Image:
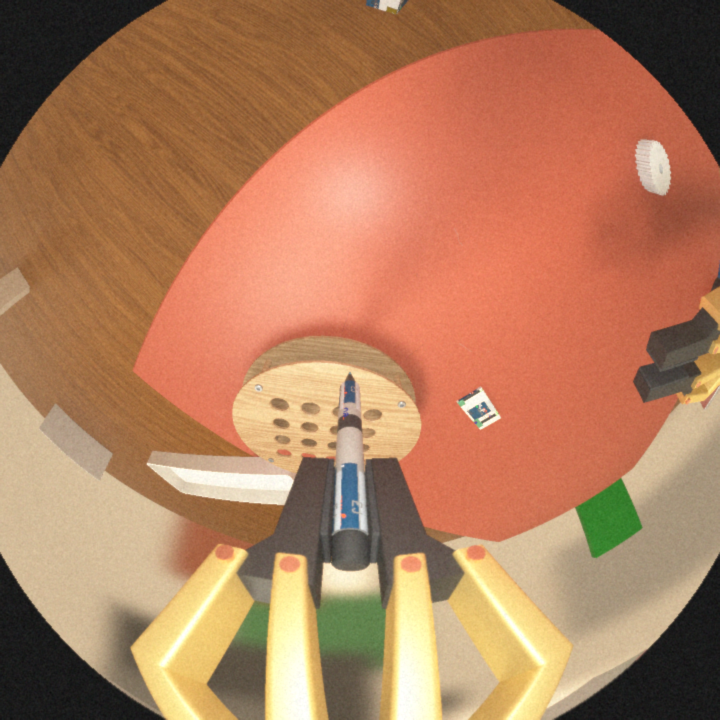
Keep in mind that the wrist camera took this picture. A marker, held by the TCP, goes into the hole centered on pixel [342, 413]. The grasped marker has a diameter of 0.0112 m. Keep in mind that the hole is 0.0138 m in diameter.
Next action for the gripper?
Tilt the marker's back end 11° away from the viewer, pivoting on its leading end. Shift the marker 5 mm to the left and 40 mm away from the viewer. Then guide it straight in.
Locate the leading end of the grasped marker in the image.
(349, 372)
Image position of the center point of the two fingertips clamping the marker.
(349, 474)
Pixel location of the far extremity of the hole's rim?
(341, 419)
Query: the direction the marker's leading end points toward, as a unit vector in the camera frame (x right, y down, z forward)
[-0.03, -0.46, 0.89]
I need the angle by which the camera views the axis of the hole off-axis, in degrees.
50°
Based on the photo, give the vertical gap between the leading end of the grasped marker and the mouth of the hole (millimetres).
1 mm
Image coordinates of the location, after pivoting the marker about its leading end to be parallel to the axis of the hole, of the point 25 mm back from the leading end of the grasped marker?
(349, 402)
